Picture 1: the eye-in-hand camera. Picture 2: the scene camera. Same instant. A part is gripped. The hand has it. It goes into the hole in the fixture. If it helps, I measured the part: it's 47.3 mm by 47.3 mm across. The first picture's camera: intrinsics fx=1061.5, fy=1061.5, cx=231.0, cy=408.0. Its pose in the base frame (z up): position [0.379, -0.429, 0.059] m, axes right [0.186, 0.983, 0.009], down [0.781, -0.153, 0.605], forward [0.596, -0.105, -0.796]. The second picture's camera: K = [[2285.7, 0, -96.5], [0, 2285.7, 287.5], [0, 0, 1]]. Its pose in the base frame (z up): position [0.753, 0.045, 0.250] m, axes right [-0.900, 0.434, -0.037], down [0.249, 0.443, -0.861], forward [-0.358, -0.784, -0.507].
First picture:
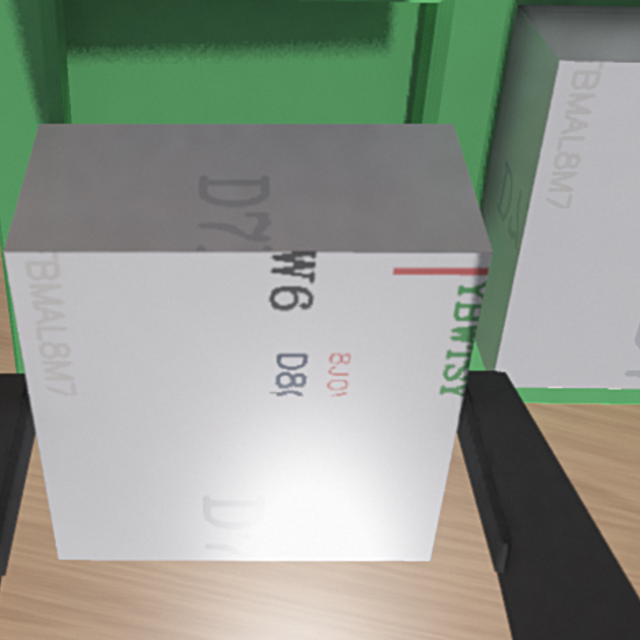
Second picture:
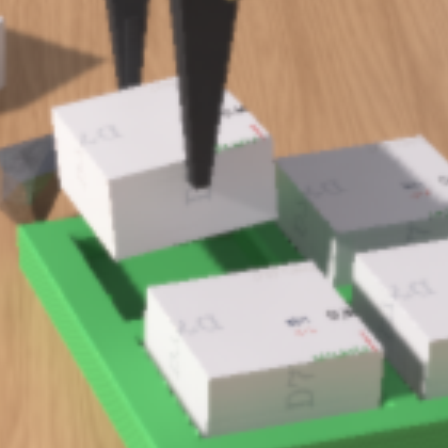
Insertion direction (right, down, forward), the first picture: [-0.01, -0.60, 0.80]
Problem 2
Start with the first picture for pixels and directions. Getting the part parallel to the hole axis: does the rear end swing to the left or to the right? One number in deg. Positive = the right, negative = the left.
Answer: +1
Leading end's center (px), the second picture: (166, 201)
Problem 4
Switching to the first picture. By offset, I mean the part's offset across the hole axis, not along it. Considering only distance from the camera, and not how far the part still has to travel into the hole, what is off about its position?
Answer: It is too far from the camera
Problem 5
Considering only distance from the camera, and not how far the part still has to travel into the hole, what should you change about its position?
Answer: Move it closer to the camera
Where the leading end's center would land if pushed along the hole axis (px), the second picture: (165, 264)
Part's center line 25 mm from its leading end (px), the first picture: (245, 424)
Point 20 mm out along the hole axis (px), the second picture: (184, 200)
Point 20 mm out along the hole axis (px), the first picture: (244, 251)
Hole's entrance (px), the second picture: (182, 261)
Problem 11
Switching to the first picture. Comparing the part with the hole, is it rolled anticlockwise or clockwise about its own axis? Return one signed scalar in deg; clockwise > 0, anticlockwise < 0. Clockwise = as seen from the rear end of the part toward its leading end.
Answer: -1
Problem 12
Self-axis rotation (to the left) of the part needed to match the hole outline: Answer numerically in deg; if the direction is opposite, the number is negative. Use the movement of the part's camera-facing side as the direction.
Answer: -1
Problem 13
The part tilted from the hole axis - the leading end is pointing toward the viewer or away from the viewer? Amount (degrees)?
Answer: Toward, 6°
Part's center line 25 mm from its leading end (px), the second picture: (159, 123)
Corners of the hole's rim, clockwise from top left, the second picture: (74, 234), (232, 209), (296, 290), (128, 317)
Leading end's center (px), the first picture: (244, 290)
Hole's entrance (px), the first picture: (242, 182)
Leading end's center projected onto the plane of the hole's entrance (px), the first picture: (241, 217)
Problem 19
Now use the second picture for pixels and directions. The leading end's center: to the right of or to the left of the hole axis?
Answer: Left
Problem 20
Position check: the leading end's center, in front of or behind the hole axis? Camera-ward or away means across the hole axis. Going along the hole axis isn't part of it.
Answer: In front
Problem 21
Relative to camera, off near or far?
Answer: Near
